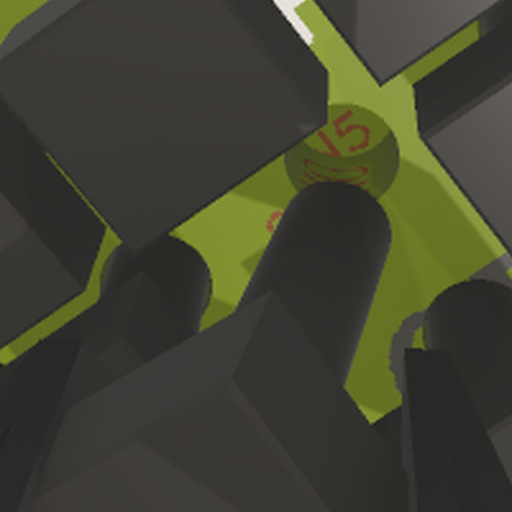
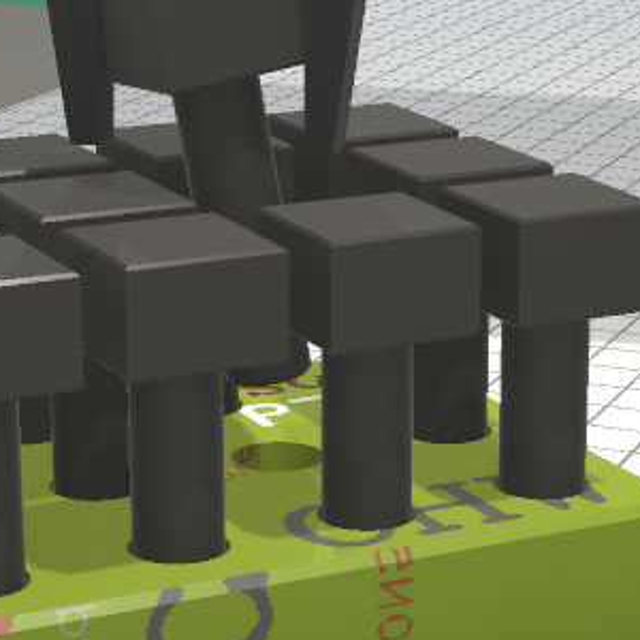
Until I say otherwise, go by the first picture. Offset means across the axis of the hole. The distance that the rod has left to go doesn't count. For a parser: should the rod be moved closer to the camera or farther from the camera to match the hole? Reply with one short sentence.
It should be moved closer to the camera.
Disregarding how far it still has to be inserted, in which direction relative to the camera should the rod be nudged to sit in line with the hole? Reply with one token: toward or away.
toward
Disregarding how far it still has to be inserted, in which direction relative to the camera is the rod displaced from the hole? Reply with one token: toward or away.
away
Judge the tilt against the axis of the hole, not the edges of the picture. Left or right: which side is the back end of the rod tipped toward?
Left
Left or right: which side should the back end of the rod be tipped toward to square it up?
Right
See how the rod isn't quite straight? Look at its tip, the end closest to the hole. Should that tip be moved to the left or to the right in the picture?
Left
